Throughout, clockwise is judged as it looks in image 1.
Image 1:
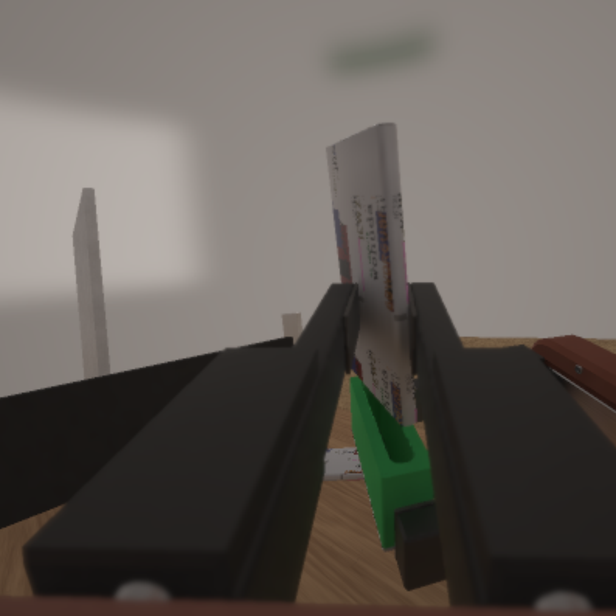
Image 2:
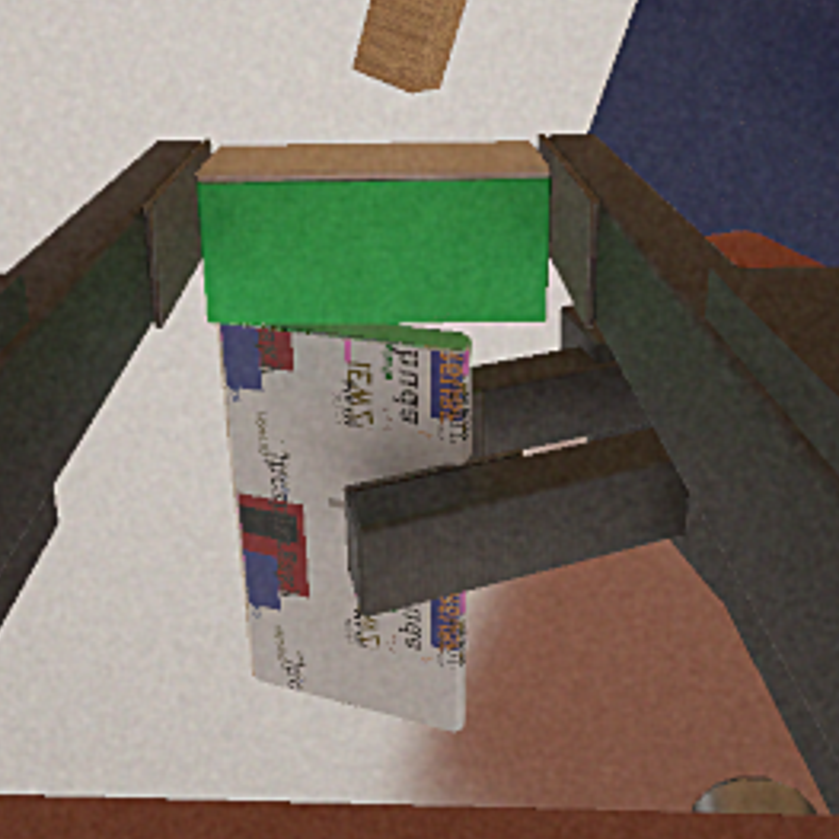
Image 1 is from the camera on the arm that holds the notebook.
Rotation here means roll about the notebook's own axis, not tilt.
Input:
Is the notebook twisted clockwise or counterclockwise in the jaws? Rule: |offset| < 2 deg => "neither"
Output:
Counterclockwise
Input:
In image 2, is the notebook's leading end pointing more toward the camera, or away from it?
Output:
Toward
